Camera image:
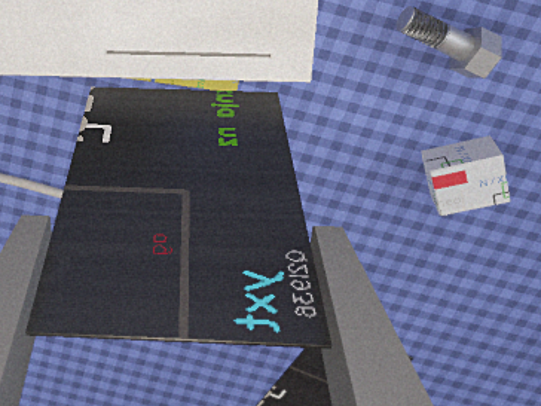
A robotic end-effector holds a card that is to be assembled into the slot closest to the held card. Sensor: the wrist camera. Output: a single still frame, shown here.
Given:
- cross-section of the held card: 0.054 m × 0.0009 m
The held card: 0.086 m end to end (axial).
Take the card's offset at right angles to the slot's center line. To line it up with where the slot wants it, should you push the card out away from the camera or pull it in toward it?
Push out

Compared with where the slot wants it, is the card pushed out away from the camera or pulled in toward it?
Pulled in

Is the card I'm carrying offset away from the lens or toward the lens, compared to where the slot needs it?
It's offset toward the lens.

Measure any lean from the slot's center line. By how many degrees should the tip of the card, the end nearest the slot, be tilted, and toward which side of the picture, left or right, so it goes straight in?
2° to the right

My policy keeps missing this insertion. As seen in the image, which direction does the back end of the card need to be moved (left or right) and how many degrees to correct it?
Left, 2 degrees

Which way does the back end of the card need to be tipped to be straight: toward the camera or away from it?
The back end needs to be tipped toward the camera.
